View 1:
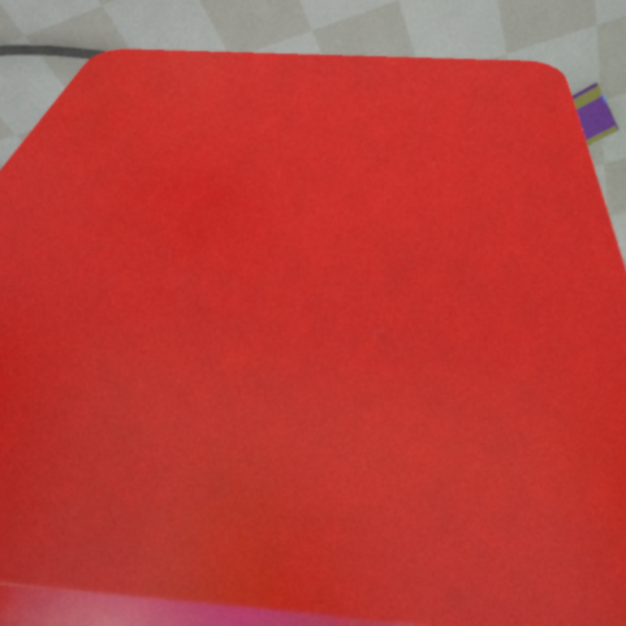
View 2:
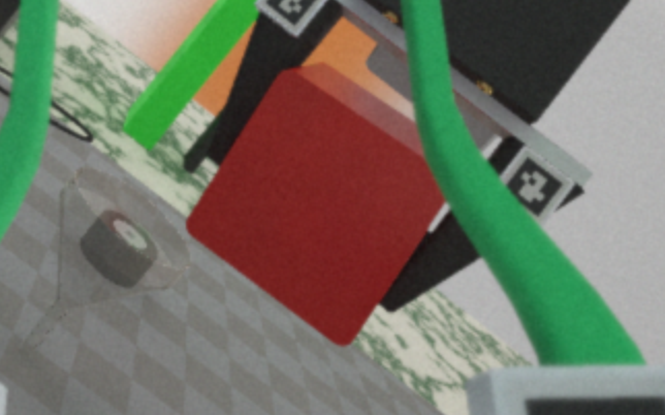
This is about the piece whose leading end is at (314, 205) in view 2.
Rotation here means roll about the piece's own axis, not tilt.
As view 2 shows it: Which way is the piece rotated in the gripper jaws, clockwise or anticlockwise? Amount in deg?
5° anticlockwise
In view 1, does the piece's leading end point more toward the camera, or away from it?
away
